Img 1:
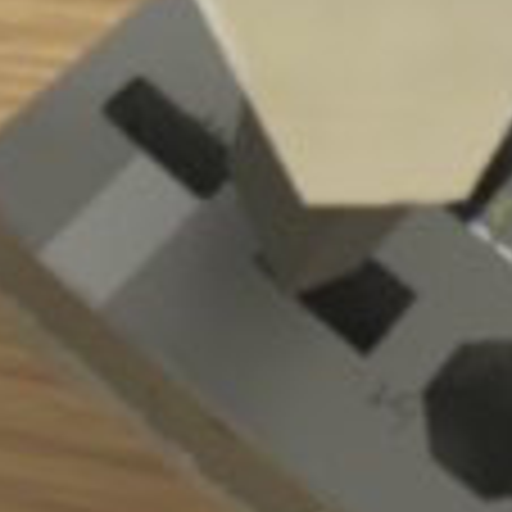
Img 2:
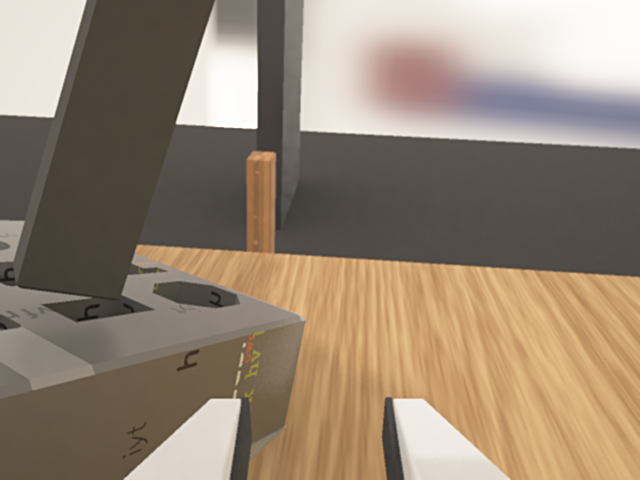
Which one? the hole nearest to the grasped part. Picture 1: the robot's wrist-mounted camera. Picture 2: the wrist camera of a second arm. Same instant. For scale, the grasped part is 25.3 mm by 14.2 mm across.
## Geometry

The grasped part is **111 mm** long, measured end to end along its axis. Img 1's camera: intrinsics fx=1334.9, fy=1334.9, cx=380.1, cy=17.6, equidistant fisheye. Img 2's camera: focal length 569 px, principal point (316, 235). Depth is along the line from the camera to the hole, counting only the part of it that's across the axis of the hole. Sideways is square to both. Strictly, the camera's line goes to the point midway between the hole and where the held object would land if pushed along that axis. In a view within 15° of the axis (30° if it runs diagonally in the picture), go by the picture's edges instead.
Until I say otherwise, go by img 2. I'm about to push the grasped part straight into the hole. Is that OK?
No. Swing the grasped part's back end 8° to the left and 6° away from the viewer, pivoting on its tip. Turn it 26° anticlockwise, as seen from its back end. Shift the grasped part 9.7 mm to the right and 7.5 mm away from the viewer. Then guide it straight in.
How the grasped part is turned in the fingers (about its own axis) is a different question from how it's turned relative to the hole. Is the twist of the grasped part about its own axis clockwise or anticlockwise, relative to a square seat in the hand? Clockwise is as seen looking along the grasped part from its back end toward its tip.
Anticlockwise
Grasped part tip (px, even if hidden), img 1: (290, 218)
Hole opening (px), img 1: (335, 278)
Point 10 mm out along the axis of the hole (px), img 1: (347, 260)
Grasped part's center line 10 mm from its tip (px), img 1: (297, 206)
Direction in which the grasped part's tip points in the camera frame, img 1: [-0.17, 0.35, 0.92]
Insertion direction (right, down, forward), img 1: [-0.24, 0.48, 0.84]
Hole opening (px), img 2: (100, 307)
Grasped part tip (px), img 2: (65, 285)
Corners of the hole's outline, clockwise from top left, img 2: (40, 304), (120, 294), (156, 309), (76, 322)
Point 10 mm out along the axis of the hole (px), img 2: (106, 273)
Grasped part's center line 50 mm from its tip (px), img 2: (119, 104)
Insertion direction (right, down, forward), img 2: [-0.20, 0.97, 0.13]
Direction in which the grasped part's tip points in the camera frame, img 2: [-0.35, 0.92, 0.17]
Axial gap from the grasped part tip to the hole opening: 7.5 mm
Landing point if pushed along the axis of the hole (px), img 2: (61, 312)
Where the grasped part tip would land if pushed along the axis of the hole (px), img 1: (283, 233)
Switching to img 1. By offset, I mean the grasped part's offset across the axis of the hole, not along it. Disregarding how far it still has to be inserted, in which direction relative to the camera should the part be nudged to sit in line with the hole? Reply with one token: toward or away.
toward
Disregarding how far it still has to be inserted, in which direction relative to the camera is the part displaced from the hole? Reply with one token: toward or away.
away
